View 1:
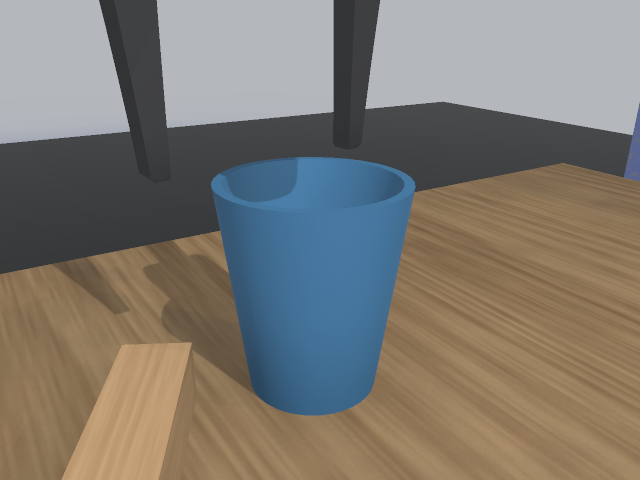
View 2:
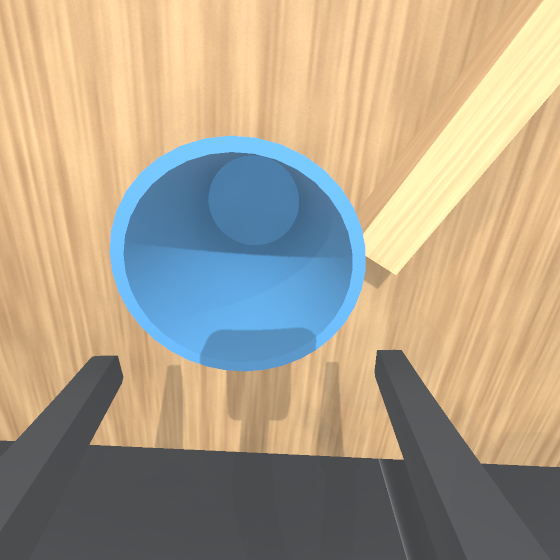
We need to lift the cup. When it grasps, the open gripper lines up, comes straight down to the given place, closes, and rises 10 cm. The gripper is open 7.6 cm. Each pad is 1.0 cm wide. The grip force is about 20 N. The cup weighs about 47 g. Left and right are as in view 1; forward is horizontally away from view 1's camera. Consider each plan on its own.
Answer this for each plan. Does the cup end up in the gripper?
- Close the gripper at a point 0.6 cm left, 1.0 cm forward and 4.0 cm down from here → No
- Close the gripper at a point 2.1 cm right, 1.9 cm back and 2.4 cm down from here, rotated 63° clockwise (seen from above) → Yes
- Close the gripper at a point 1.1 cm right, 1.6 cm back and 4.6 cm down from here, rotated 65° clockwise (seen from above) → No
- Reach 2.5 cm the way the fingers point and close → No
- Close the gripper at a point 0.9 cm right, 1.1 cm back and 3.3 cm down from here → Yes
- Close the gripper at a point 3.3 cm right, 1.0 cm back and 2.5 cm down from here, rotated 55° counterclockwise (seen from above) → No
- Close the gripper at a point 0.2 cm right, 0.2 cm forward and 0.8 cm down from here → No
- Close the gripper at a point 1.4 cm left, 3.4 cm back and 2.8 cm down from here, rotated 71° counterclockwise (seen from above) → No
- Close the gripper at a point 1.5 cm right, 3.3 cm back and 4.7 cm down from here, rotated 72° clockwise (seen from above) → Yes
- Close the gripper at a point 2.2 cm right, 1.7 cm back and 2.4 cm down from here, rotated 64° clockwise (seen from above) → Yes
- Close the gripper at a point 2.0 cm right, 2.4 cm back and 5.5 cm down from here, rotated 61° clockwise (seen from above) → Yes
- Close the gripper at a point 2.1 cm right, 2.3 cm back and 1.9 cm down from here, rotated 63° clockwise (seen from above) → Yes
